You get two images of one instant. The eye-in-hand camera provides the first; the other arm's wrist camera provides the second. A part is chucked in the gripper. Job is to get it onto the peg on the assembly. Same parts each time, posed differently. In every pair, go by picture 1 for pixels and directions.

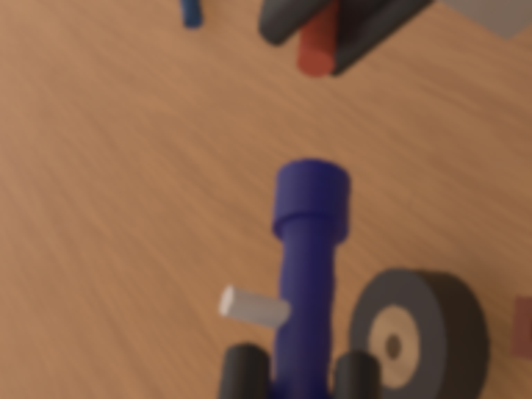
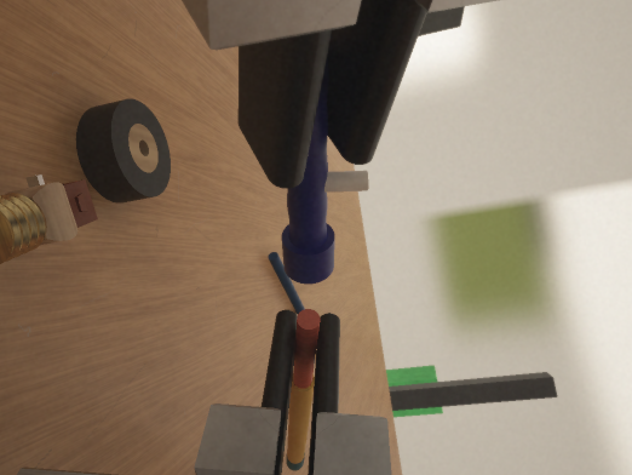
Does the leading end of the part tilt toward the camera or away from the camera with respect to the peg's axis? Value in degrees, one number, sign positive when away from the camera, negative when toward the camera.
-7
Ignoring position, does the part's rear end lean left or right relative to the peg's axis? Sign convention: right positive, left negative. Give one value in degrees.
1
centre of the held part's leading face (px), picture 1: [313, 177]
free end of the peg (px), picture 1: [315, 64]
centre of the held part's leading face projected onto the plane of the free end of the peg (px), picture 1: [322, 64]
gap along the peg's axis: 25.6 mm

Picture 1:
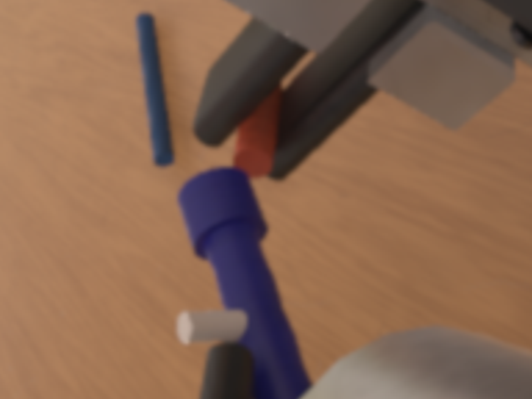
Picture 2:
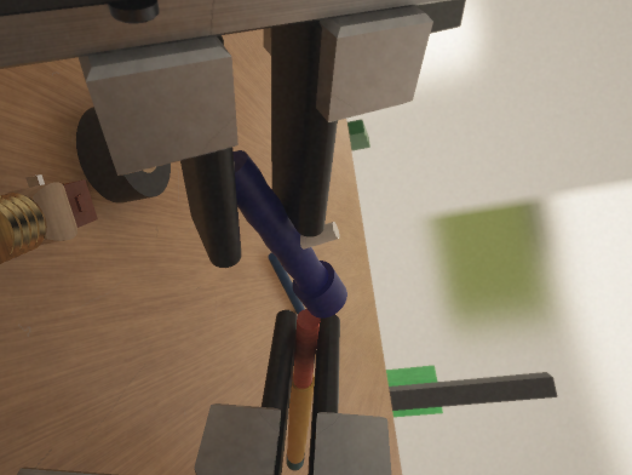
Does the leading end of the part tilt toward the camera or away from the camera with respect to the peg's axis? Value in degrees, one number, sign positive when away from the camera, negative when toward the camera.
-11
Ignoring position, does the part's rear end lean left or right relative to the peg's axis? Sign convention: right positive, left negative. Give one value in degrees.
25
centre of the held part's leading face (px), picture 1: [213, 188]
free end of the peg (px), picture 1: [252, 164]
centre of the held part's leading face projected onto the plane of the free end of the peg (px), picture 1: [218, 162]
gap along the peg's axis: 6.5 mm

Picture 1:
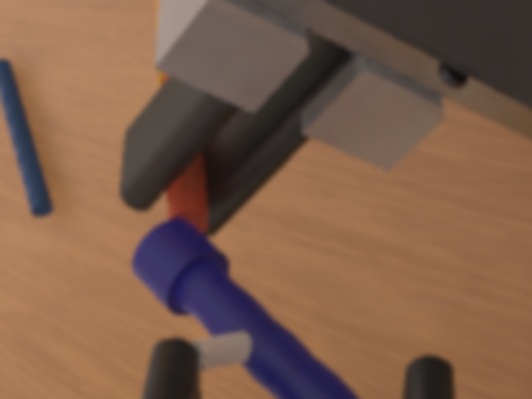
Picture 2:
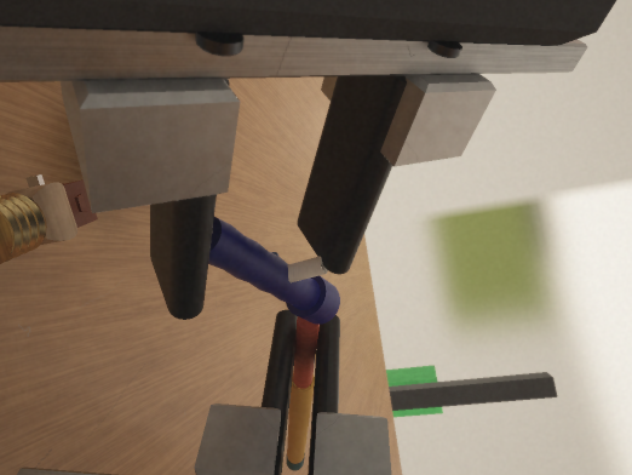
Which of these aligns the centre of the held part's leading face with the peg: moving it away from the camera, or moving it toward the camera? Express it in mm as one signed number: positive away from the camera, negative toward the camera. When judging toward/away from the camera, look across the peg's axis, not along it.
-1.0
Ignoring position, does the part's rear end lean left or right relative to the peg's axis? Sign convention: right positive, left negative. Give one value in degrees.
33
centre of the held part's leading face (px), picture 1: [162, 248]
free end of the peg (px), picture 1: [188, 225]
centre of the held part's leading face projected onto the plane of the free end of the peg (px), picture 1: [162, 231]
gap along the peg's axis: 4.0 mm

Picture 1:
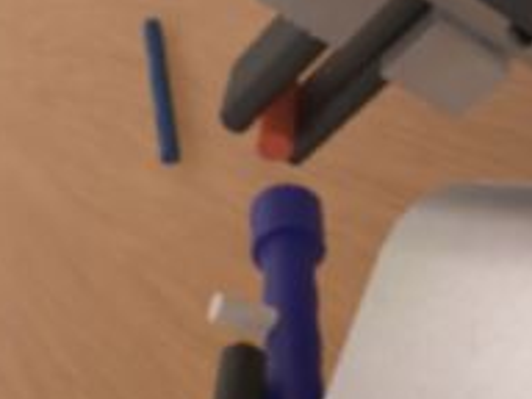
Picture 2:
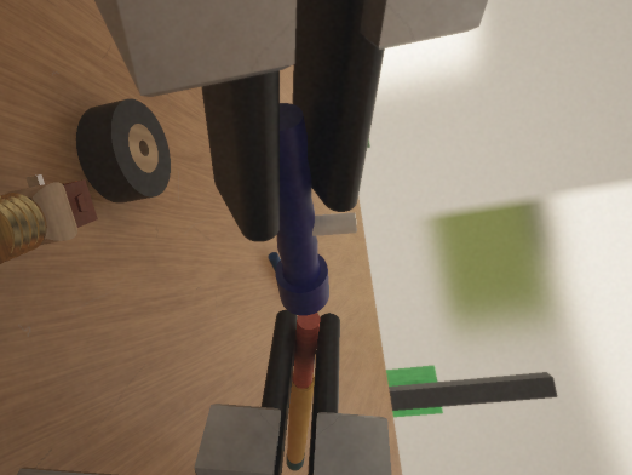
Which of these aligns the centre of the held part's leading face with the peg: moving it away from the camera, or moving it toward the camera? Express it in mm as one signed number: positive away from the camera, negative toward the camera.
3.3
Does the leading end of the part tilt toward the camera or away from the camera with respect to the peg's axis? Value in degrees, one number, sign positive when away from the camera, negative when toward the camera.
-3
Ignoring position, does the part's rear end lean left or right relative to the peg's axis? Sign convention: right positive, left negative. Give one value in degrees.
7
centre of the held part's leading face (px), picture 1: [286, 208]
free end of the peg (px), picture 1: [273, 148]
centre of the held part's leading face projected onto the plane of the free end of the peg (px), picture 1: [294, 136]
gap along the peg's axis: 19.1 mm
